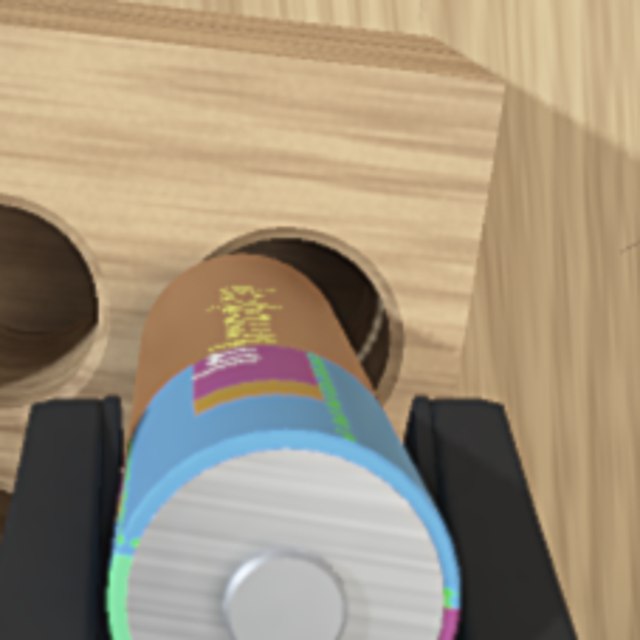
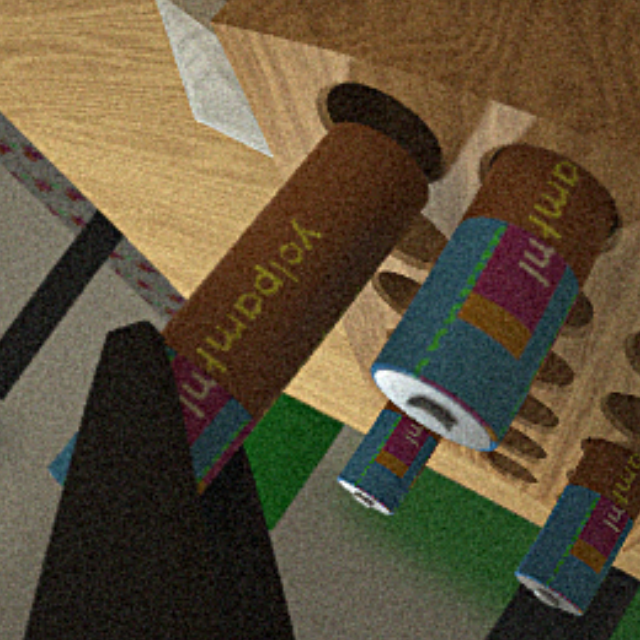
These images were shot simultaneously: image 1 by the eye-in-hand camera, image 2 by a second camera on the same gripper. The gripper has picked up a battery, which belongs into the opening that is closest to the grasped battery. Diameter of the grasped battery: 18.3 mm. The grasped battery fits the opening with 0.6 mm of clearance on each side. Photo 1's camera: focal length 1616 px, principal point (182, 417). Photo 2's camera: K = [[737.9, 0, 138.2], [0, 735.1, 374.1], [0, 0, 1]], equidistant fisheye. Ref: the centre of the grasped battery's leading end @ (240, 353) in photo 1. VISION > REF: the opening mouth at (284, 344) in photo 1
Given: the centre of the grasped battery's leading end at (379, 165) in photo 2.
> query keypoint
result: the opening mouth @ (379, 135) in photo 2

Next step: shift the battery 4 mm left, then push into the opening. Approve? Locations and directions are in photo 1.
No. That move goes the wrong way. Tilt the battery's tail end 2 deg left and 3 deg toward the bottom of the picture, pivoting on its tip. Move the battery 4 mm right. Then push it straight in.
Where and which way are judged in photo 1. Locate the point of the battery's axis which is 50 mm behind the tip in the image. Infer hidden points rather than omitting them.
(269, 517)
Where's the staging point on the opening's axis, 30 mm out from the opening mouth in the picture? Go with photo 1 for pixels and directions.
(294, 446)
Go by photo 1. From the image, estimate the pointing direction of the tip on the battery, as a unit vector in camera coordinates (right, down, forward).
[0.00, -0.24, 0.97]
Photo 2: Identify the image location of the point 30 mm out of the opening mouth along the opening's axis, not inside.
(270, 294)
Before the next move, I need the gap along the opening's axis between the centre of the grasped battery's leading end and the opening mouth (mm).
2 mm
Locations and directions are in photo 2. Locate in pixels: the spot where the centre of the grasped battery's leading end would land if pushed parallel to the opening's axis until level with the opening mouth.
(387, 153)
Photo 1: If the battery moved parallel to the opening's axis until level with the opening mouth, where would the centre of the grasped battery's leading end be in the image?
(240, 346)
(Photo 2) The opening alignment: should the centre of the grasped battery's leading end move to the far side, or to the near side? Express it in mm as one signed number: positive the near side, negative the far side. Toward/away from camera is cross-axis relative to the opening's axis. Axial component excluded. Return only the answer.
3
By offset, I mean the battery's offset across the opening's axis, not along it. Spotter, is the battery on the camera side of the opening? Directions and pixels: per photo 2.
No
